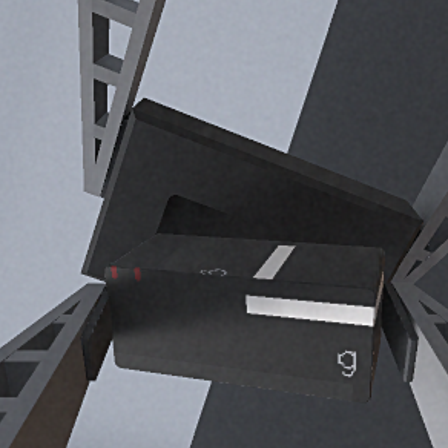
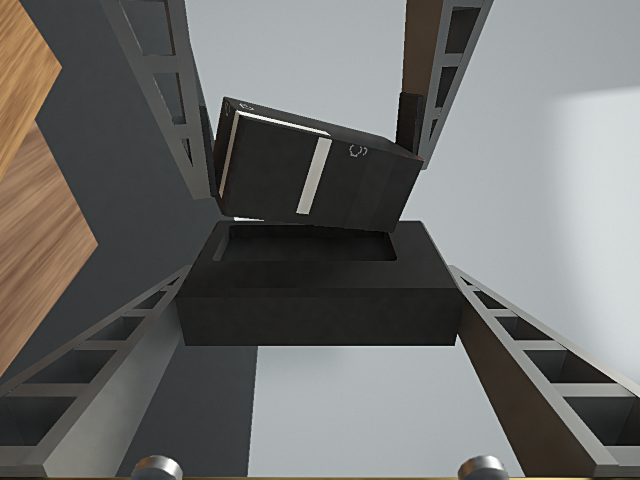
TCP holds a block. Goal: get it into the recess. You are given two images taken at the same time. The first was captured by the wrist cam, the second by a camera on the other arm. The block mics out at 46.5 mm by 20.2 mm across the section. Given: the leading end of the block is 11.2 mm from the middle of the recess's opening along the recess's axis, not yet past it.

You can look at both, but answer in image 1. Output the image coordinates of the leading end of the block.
[263, 287]
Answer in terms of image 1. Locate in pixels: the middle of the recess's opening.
[257, 273]
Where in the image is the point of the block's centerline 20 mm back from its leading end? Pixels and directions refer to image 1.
[232, 331]
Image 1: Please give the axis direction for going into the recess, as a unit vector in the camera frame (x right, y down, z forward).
[0.01, -0.39, 0.92]
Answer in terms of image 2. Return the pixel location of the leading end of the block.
[304, 207]
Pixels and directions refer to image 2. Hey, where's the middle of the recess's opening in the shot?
[306, 241]
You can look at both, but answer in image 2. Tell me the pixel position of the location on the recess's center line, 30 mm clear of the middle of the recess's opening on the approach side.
[303, 131]
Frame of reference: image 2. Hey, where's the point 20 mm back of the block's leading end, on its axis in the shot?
[328, 131]
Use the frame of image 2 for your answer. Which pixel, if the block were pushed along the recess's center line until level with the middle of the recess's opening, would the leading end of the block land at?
[305, 245]
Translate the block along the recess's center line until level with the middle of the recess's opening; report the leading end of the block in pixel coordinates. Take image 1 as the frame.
[262, 264]
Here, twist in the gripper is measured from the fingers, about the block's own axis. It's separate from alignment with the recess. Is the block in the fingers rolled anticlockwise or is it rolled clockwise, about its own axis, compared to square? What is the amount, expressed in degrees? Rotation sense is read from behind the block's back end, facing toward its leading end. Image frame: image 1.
Anticlockwise, 1.3 degrees
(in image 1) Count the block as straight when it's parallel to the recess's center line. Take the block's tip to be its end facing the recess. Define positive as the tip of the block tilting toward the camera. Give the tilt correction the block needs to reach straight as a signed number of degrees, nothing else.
5.5
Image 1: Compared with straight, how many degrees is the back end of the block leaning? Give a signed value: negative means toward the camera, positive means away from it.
-5.5°
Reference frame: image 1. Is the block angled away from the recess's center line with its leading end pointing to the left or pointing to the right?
Right
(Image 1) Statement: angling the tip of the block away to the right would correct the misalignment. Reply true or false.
false
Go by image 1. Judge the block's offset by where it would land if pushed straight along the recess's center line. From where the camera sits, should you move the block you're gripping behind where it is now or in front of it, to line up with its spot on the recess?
Behind
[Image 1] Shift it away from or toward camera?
Away
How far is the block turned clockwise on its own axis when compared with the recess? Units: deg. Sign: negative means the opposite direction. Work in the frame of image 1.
-23.8
